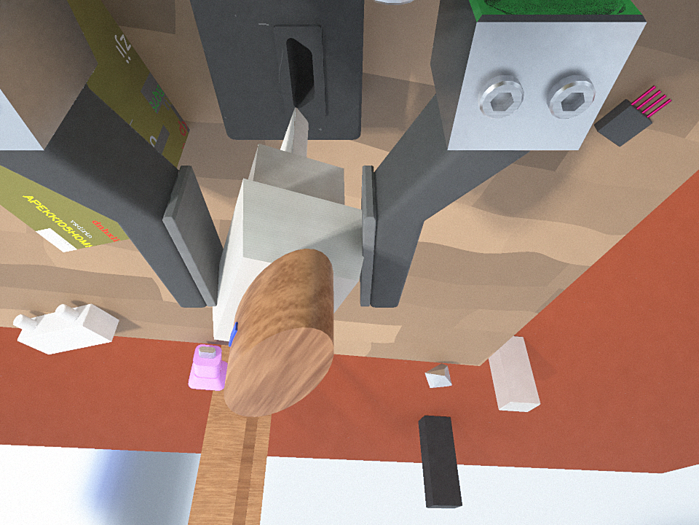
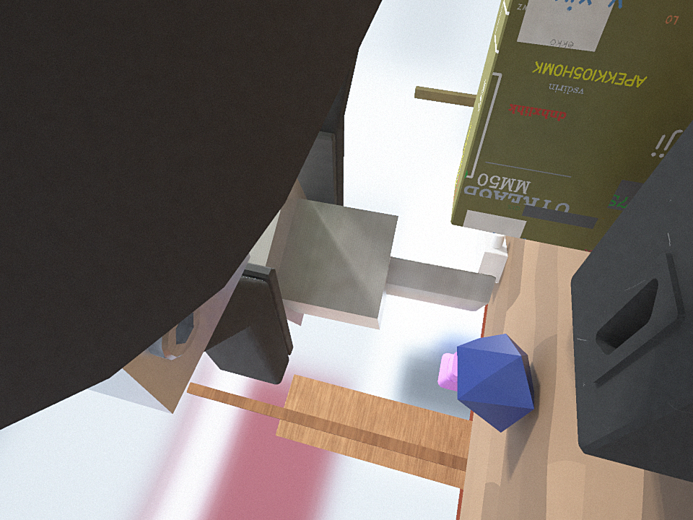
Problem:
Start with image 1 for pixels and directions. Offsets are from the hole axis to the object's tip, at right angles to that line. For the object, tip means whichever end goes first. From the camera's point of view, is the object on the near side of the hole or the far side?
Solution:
The far side.
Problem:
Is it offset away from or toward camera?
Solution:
Away
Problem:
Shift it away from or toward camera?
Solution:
Toward
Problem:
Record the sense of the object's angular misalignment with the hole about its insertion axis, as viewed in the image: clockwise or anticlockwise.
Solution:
clockwise
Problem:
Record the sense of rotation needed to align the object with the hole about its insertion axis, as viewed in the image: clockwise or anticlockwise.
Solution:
anticlockwise
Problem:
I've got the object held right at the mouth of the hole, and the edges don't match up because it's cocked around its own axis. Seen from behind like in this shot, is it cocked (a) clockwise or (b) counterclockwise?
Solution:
a
